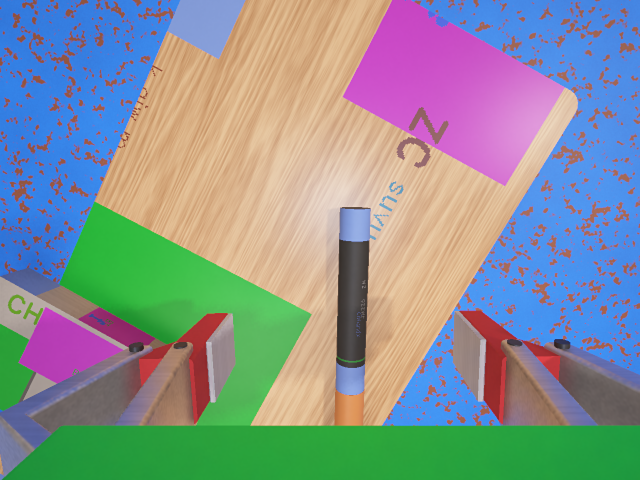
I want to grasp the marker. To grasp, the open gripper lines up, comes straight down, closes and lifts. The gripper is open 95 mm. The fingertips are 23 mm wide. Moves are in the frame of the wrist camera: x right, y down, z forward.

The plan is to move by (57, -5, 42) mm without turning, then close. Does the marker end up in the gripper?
No

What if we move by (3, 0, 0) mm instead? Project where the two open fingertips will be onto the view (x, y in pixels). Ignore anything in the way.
(240, 338) and (459, 336)

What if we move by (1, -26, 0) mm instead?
(236, 279) and (455, 275)

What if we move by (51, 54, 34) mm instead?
(344, 423) and (528, 423)

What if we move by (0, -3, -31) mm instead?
(215, 353) and (483, 351)
